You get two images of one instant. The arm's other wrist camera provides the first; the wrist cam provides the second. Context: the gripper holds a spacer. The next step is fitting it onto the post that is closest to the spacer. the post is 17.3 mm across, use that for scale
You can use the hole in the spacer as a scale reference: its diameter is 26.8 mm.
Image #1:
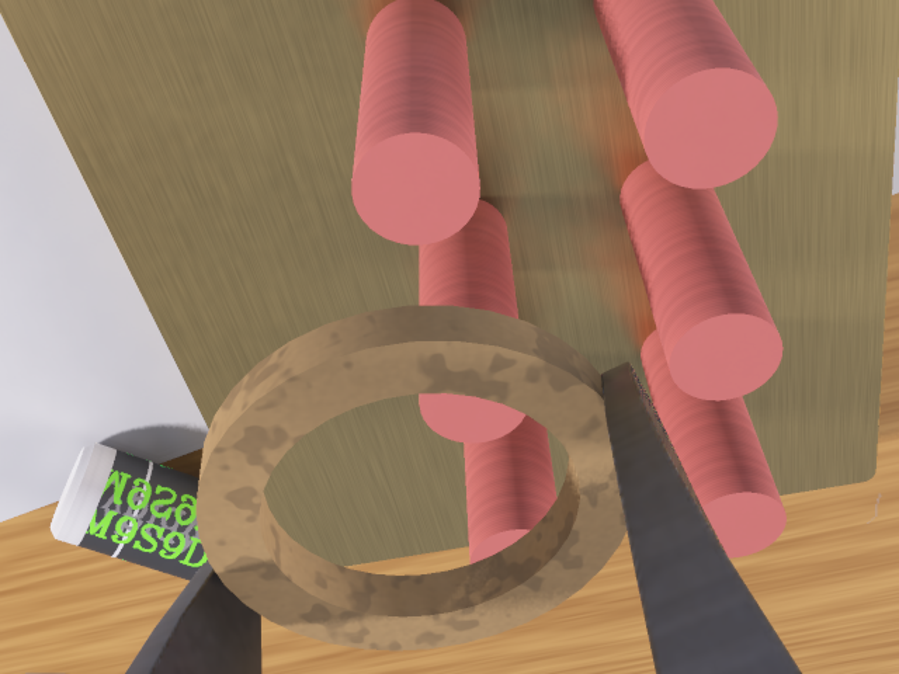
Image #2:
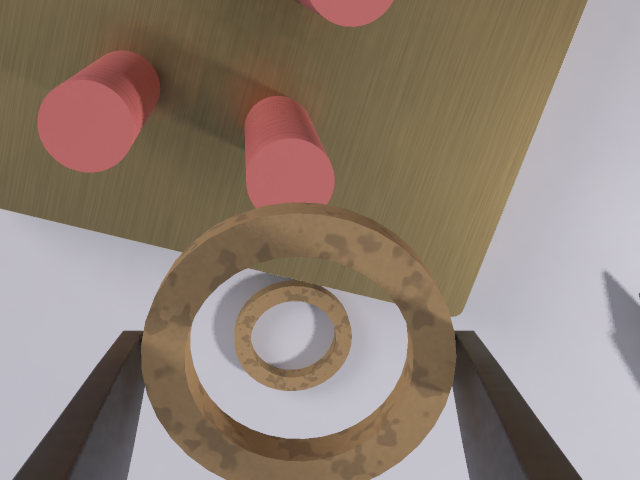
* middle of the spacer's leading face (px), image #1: [417, 474]
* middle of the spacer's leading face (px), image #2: [299, 345]
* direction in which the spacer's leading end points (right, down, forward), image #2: [-0.03, -0.32, 0.95]
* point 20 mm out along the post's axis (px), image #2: [298, 214]

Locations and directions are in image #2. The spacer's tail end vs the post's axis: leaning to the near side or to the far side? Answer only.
near side

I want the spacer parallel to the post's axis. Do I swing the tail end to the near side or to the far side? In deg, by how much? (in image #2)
far side, 3°
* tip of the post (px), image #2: [290, 181]
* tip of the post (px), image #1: [415, 191]
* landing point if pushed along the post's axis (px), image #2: [276, 203]

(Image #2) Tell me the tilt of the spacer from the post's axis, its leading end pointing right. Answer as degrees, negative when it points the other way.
4

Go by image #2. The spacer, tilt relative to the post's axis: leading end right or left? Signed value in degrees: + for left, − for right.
-4
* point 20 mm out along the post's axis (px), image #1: [415, 275]
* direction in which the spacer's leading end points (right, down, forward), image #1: [-0.11, -0.61, 0.79]

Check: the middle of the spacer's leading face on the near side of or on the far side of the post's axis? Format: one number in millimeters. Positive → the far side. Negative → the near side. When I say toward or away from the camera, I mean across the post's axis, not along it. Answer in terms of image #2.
4
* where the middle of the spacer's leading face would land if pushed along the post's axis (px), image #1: [417, 156]

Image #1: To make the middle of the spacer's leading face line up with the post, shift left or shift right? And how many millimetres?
0 mm

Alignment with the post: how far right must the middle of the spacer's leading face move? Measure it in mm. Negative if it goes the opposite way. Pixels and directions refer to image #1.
0
